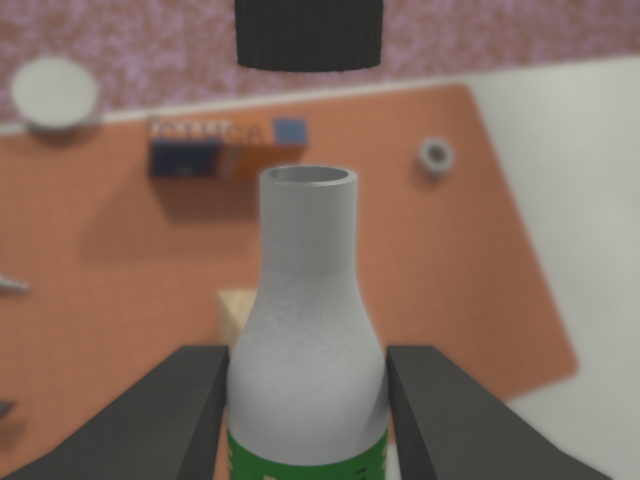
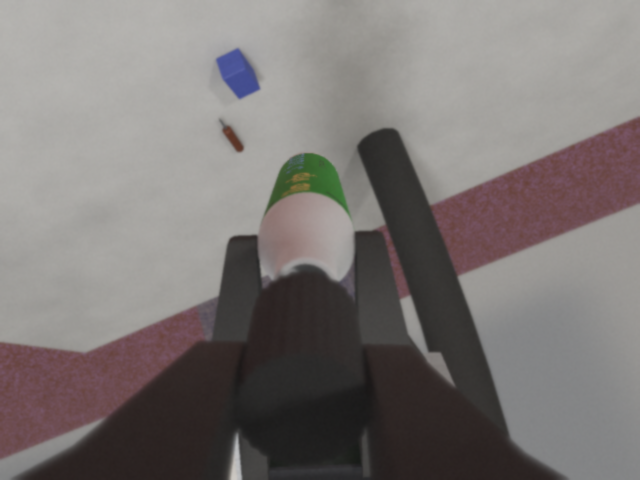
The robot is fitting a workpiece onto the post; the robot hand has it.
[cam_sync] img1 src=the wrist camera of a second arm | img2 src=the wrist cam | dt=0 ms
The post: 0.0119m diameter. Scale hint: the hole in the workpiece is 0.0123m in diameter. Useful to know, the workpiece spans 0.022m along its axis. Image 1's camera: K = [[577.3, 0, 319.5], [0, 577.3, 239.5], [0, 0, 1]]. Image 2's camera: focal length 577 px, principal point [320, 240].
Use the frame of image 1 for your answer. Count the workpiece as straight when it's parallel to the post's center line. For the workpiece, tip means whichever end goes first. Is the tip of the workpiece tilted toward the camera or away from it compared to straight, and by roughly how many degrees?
Away from the camera, 6°
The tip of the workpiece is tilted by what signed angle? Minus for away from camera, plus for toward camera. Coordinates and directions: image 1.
-6°
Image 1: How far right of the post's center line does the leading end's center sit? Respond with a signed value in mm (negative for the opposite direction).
0
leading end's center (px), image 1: [309, 62]
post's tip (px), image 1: [308, 173]
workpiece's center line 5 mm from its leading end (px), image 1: [309, 15]
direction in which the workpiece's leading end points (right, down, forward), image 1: [0.00, 0.91, 0.42]
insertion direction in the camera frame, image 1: [-0.01, 0.95, 0.31]
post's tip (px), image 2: [305, 289]
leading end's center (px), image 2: [305, 318]
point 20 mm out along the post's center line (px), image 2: [304, 338]
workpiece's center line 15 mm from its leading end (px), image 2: [303, 375]
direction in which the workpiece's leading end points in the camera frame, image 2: [-0.01, -0.37, 0.93]
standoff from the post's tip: 13 mm
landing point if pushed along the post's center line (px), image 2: [305, 289]
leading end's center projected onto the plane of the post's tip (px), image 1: [308, 173]
